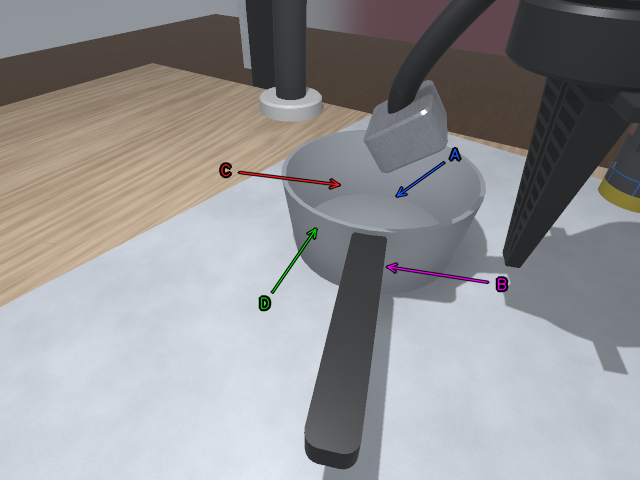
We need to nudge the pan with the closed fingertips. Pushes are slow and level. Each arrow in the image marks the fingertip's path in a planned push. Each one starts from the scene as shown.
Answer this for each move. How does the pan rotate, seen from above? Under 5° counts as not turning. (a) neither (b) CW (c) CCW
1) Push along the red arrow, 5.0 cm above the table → a
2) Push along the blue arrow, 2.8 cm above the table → a
